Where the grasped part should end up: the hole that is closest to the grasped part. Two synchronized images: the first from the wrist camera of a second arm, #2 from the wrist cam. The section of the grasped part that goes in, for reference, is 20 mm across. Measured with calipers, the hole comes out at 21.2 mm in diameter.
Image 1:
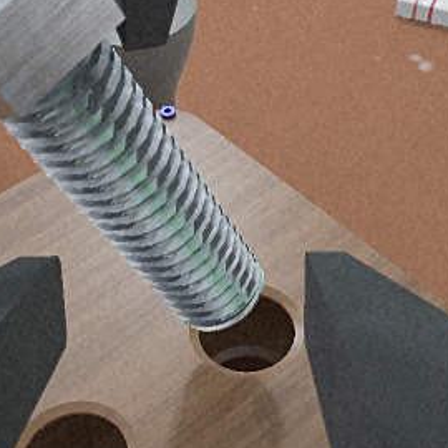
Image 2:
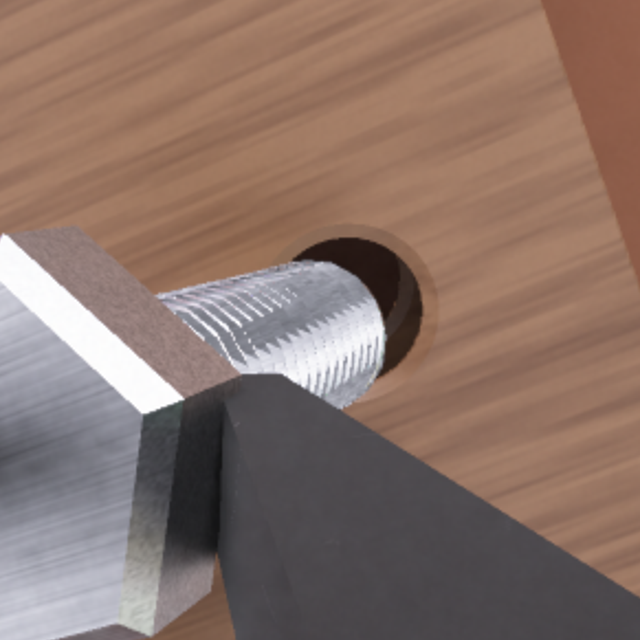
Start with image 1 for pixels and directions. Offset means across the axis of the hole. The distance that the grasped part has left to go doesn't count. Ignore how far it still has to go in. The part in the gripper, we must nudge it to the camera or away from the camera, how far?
Away from the camera, 1.3 mm.
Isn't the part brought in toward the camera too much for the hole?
Yes
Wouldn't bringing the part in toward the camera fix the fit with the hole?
No
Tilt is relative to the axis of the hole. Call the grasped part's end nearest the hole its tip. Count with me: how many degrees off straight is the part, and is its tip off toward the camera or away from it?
3 degrees, away from the camera.
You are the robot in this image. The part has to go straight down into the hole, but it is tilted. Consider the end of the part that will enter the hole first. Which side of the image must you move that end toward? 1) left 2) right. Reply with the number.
1
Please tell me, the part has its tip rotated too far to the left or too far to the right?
Too far to the right.
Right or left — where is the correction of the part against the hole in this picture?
Right
